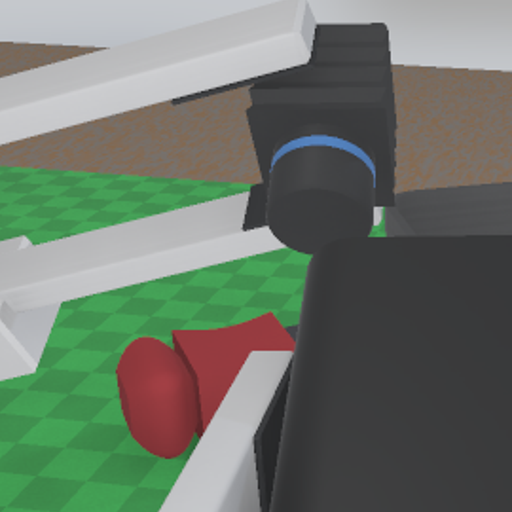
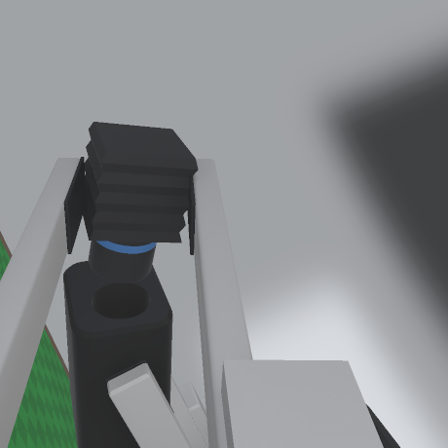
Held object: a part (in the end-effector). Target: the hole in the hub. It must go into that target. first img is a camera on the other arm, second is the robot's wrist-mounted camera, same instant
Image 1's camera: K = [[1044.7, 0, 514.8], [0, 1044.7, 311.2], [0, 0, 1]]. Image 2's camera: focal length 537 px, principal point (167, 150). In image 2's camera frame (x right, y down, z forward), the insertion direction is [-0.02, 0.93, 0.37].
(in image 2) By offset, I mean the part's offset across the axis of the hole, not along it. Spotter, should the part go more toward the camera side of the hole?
No

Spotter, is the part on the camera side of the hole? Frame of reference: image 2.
Yes

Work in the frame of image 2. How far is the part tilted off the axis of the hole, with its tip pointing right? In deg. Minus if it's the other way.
-10

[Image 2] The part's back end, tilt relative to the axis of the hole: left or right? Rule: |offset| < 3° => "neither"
right

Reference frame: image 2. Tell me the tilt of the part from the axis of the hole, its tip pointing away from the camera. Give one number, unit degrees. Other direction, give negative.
-1
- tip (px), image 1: (319, 223)
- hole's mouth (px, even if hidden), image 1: (413, 309)
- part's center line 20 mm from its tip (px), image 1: (326, 140)
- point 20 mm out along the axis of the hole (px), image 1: (417, 225)
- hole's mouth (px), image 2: (121, 299)
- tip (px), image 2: (119, 265)
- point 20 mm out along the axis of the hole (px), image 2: (120, 247)
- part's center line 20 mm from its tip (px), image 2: (131, 202)
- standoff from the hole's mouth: 24.7 mm
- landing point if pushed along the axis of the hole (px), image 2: (120, 335)
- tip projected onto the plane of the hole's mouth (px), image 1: (304, 326)

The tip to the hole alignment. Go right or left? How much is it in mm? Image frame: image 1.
16.0 mm right
